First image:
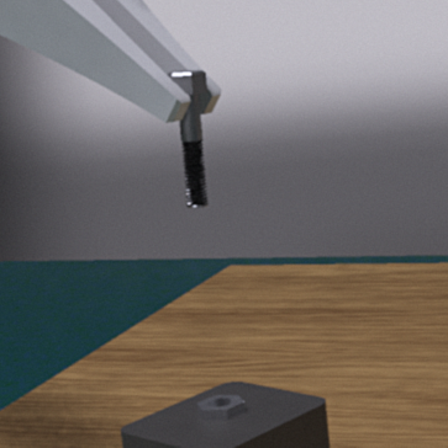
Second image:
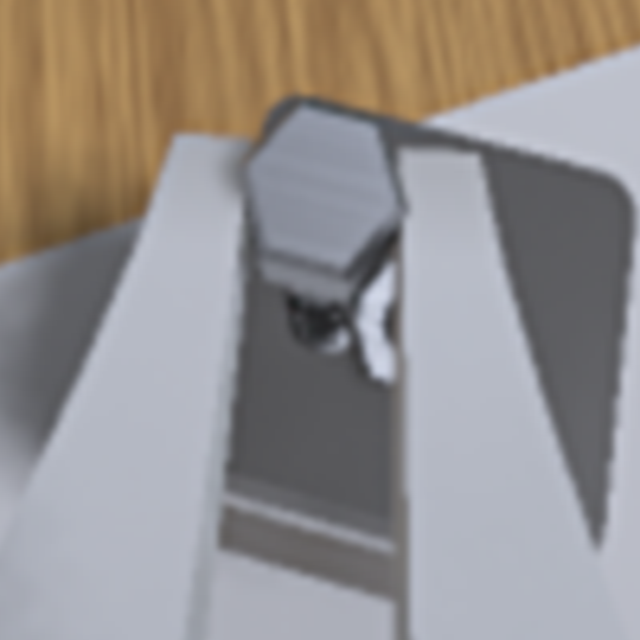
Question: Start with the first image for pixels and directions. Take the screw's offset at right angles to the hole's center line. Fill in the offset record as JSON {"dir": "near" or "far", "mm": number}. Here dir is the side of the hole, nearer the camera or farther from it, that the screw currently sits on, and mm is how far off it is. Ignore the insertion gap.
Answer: {"dir": "far", "mm": 16.5}

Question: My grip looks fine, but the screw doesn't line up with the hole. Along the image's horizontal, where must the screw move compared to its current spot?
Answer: To the right of it.

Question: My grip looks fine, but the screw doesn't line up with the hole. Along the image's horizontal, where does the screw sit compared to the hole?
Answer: To the left of it.
